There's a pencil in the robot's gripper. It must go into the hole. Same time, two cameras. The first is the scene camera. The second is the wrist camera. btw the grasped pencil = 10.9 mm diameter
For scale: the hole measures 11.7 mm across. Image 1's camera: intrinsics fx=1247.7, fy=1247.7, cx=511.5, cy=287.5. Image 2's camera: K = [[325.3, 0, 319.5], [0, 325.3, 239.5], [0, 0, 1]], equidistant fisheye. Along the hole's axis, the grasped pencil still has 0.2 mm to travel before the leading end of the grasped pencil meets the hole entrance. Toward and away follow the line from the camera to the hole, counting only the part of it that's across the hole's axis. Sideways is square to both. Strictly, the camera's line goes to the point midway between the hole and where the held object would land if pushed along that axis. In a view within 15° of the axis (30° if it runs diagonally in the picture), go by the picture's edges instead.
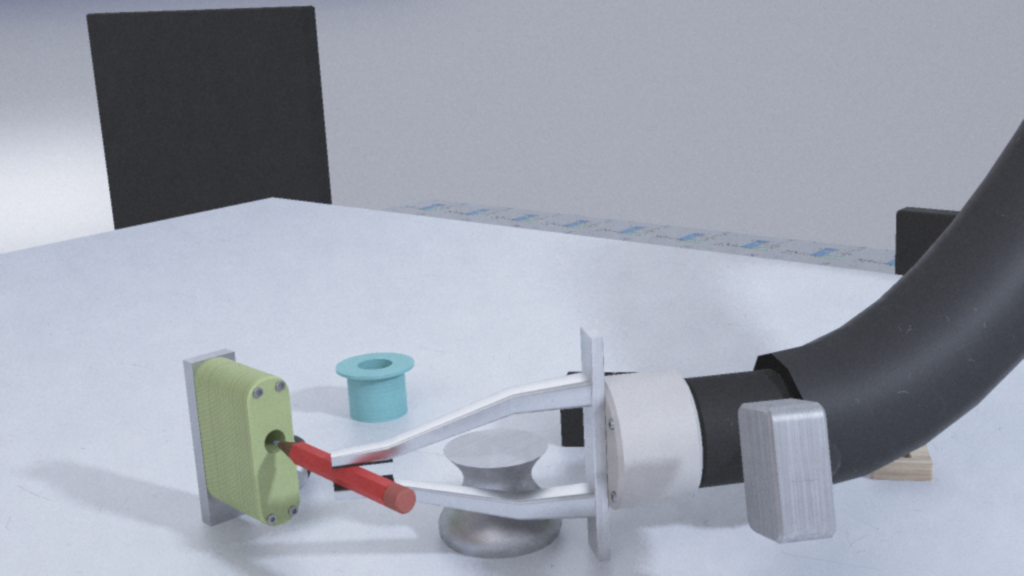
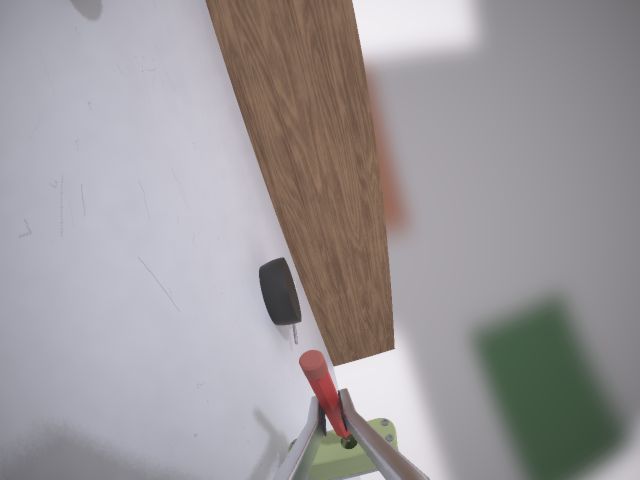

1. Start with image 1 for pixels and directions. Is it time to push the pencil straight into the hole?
Yes. It's lined up and straight, so slide it straight in.
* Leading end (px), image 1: (274, 441)
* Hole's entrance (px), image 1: (274, 441)
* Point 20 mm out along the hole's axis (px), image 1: (298, 451)
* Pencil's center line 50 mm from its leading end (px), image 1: (334, 468)
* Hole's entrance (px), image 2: (349, 441)
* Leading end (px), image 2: (349, 441)
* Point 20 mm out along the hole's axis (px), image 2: (344, 431)
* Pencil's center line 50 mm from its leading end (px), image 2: (334, 411)
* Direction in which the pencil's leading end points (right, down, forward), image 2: [0.23, 0.81, 0.54]
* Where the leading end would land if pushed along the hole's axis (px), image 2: (349, 441)
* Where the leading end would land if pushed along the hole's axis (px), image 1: (274, 441)
